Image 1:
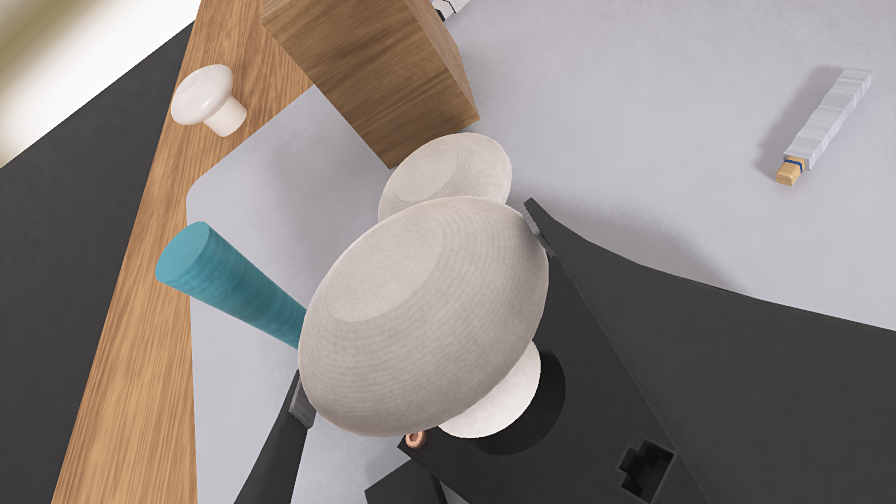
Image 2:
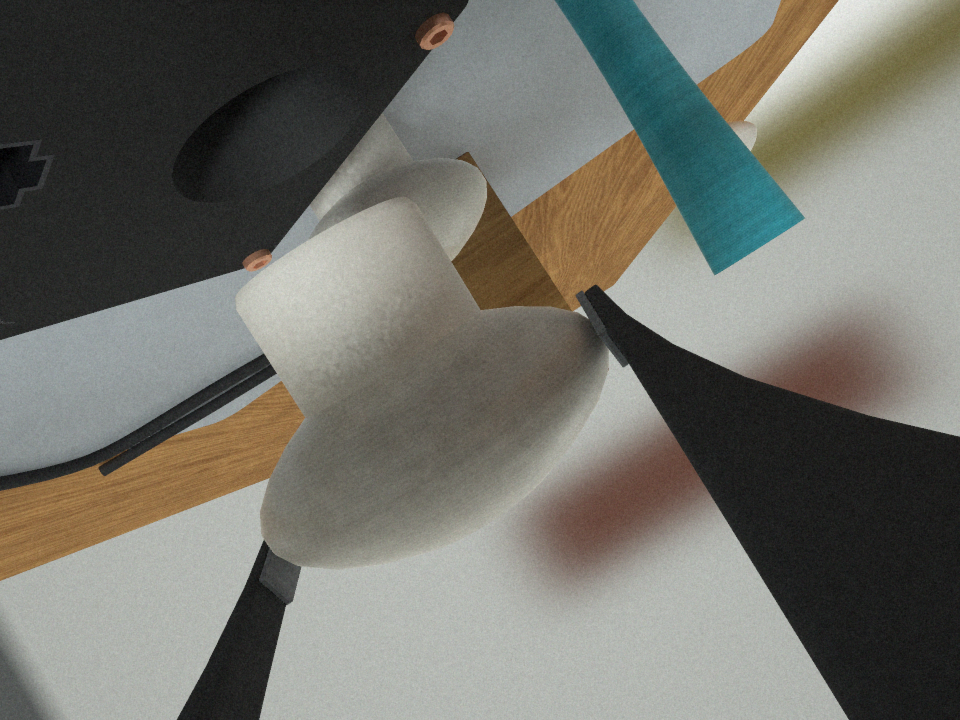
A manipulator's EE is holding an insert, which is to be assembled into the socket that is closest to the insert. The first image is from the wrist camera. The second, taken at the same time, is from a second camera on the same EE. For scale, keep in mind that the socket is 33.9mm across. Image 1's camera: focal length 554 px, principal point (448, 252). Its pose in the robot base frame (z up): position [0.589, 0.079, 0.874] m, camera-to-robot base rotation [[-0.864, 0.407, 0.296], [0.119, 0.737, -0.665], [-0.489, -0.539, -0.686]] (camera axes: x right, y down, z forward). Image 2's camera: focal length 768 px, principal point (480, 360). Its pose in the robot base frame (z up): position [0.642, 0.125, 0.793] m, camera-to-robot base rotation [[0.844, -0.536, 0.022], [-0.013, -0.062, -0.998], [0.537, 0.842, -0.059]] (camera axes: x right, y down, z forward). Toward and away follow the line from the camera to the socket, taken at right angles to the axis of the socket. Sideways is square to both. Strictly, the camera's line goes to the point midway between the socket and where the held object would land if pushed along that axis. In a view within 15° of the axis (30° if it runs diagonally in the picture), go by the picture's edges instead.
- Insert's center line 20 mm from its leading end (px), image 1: (443, 334)
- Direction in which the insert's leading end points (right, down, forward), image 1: [0.49, 0.65, 0.58]
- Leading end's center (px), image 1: (484, 381)
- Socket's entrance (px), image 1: (506, 392)

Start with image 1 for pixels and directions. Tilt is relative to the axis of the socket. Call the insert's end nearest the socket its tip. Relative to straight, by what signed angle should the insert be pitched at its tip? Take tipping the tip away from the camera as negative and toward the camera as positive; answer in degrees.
-7°

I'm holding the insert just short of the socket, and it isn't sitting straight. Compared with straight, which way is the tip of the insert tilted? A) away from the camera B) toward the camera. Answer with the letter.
B
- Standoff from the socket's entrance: 20.9 mm
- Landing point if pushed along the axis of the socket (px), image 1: (519, 410)
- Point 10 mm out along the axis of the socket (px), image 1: (491, 378)
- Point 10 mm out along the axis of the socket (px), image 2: (307, 191)
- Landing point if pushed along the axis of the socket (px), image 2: (249, 132)
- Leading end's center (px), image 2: (323, 249)
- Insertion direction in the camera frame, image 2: [-0.54, -0.84, 0.06]
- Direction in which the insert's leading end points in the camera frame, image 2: [-0.52, -0.85, -0.09]

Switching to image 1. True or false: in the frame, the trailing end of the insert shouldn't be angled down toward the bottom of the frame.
False

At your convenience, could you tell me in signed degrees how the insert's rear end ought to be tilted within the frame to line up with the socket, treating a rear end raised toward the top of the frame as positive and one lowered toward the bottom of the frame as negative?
-6°

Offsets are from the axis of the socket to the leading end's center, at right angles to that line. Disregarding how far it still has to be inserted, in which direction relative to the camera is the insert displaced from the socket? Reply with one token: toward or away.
toward
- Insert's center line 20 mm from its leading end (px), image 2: (394, 364)
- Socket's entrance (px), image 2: (274, 138)

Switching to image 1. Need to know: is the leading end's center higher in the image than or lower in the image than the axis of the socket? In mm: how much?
1.5 mm lower

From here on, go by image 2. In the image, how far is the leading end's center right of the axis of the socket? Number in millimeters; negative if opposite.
-2.7

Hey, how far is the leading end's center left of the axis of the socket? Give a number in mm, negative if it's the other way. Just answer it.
2.7

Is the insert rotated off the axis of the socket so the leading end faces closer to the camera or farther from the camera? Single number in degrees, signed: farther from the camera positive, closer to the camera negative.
-9

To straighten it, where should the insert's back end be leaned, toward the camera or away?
It should be leaned toward the camera.
